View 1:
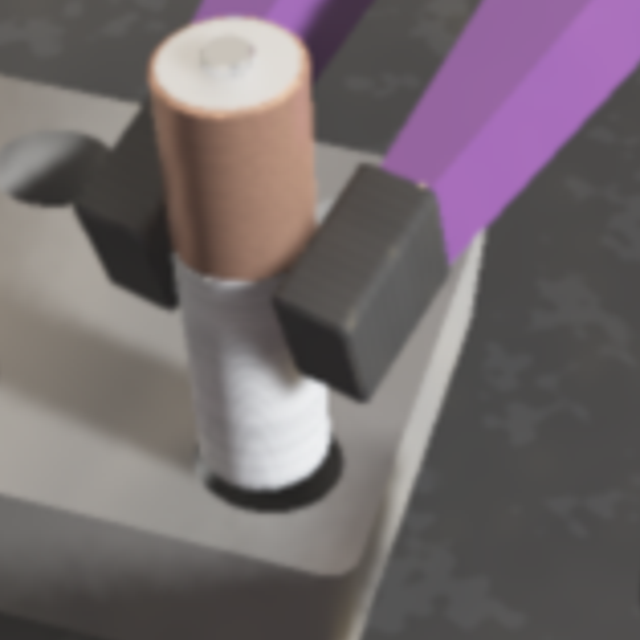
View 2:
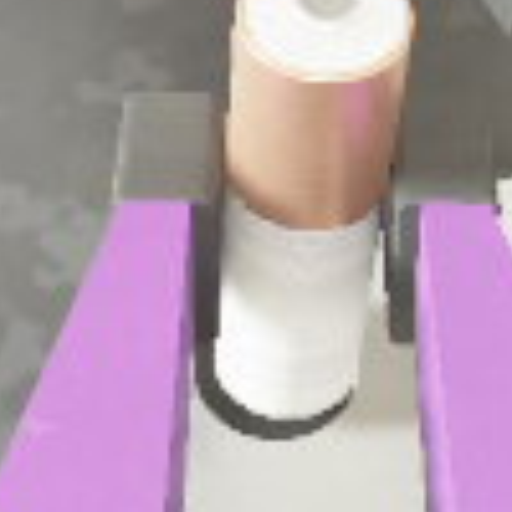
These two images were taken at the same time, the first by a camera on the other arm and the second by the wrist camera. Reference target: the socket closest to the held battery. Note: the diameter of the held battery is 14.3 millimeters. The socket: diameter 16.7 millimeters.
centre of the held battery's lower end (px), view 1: (263, 441)
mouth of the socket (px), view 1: (269, 458)
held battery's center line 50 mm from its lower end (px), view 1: (227, 62)
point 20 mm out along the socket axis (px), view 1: (276, 322)
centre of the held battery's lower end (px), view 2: (286, 359)
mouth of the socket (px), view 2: (276, 365)
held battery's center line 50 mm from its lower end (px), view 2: (325, 11)
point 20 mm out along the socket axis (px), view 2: (276, 263)
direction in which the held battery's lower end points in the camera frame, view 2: [-0.08, 0.61, 0.79]
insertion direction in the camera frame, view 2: [-0.02, 0.54, 0.84]
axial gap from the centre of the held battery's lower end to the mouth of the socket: 1.9 mm
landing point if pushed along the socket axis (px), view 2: (286, 368)
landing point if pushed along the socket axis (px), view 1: (263, 453)
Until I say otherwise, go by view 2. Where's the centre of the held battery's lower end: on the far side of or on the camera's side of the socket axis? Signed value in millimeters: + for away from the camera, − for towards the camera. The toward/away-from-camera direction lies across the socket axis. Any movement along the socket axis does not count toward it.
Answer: -0.3
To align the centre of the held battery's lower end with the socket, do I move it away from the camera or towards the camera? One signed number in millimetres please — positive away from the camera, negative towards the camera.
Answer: 0.3
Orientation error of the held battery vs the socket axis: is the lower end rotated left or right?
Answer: left
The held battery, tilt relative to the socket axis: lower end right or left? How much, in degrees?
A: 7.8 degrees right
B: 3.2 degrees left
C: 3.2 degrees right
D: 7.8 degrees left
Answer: B
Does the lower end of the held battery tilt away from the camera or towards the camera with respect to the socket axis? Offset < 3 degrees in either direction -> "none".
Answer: towards
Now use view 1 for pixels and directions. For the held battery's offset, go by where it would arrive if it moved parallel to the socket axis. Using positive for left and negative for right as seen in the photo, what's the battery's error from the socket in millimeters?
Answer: +0.7 mm
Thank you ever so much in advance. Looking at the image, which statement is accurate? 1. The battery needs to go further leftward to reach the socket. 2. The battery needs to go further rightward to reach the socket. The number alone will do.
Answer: 2
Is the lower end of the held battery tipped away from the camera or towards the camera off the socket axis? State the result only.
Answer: away
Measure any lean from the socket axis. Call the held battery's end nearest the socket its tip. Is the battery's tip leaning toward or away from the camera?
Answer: It's leaning away from the camera.
